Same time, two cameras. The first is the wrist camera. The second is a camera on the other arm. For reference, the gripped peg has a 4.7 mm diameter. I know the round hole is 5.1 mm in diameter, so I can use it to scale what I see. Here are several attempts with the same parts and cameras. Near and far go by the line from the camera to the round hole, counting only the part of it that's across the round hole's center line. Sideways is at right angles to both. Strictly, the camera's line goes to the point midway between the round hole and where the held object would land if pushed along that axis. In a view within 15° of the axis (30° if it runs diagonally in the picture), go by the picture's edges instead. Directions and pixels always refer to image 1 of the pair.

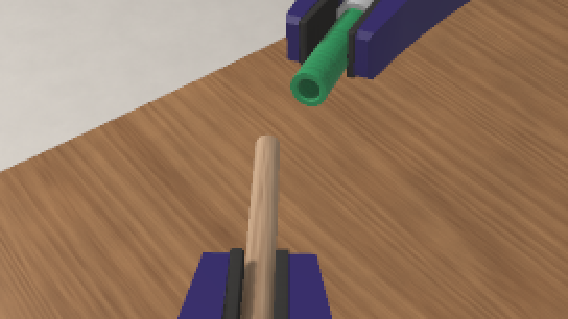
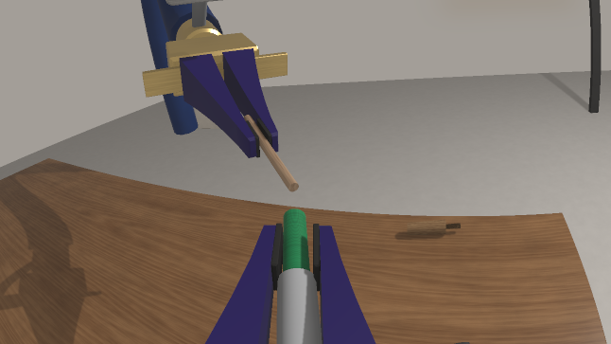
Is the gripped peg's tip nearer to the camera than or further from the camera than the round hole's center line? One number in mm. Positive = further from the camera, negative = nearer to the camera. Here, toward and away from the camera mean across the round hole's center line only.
0
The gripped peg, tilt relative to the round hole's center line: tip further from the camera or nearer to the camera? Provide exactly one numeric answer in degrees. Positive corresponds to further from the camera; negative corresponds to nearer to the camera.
18

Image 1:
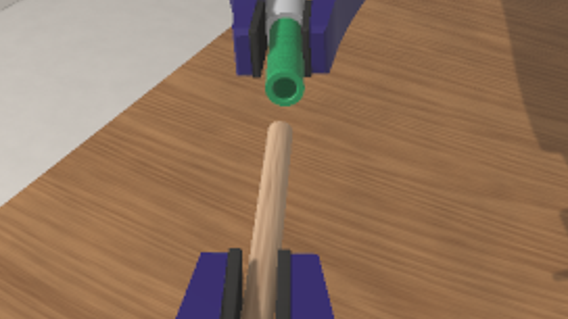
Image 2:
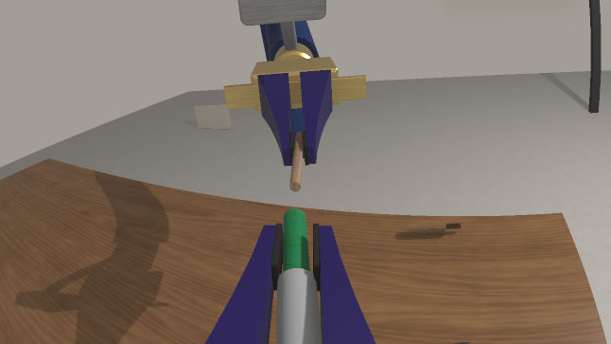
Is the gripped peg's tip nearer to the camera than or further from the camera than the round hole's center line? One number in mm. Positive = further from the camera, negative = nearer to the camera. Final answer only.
-1
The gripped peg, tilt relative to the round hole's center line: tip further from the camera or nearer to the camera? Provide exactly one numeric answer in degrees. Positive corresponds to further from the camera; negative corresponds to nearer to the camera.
-5

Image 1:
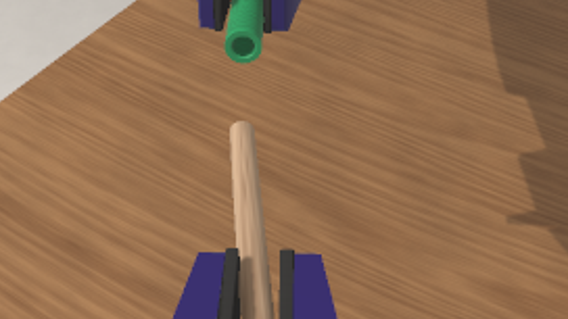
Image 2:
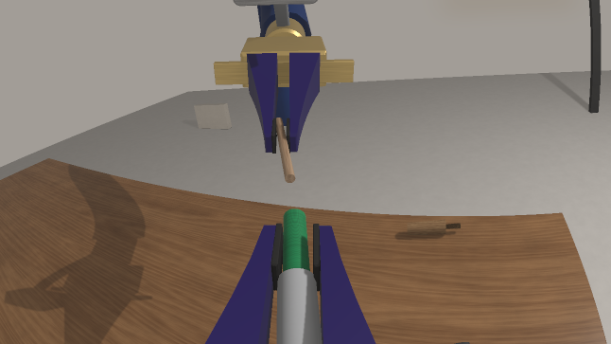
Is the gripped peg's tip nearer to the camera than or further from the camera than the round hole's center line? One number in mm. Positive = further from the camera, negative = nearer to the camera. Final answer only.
1
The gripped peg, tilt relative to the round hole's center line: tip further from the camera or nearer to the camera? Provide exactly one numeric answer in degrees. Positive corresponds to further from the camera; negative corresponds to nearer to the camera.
2

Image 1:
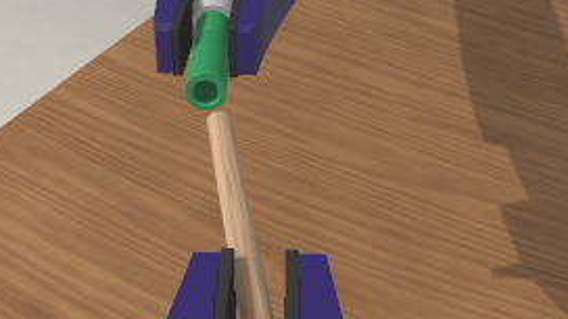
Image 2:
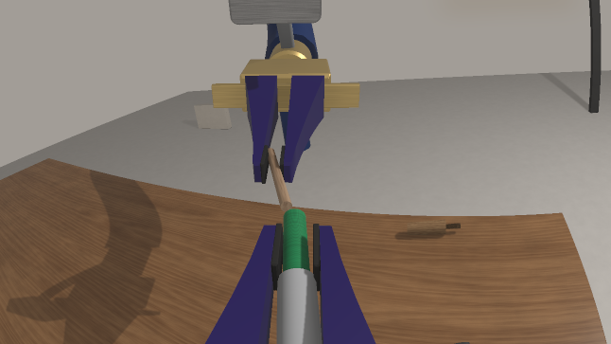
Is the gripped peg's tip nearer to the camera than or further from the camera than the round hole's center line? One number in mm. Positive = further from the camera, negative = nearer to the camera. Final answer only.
1
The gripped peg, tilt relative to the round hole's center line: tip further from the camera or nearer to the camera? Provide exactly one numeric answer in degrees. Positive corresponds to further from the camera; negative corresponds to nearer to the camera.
-6

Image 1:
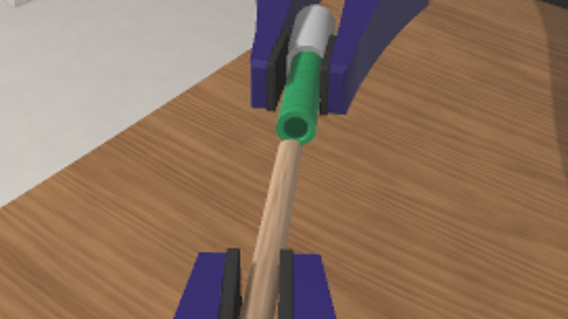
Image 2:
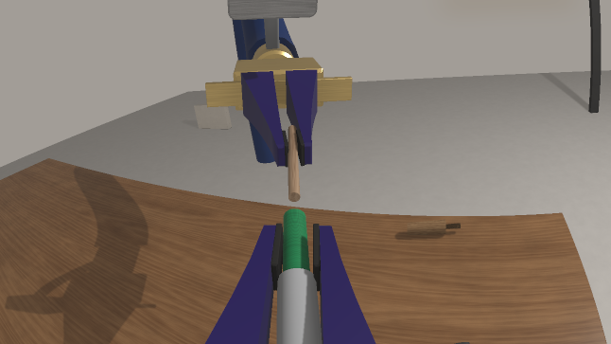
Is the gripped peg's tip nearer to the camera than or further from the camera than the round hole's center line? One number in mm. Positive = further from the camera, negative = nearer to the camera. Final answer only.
-2
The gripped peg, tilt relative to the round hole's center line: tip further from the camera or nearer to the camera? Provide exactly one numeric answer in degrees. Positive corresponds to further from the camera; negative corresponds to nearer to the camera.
1

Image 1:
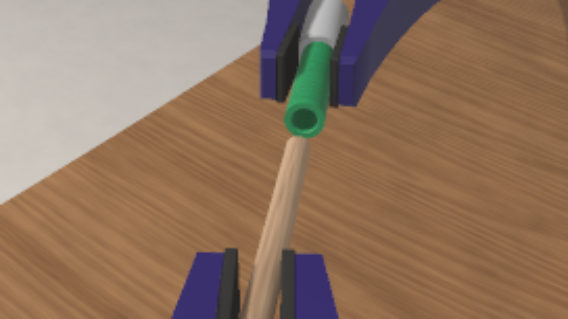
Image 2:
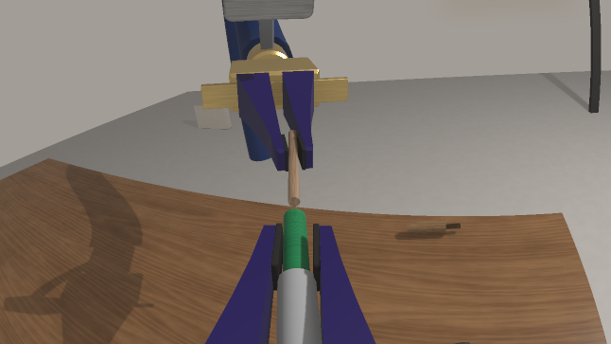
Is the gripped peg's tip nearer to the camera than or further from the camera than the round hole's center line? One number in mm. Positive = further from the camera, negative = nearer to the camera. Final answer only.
0
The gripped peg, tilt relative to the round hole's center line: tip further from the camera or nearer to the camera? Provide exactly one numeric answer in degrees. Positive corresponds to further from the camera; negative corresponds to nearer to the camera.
0
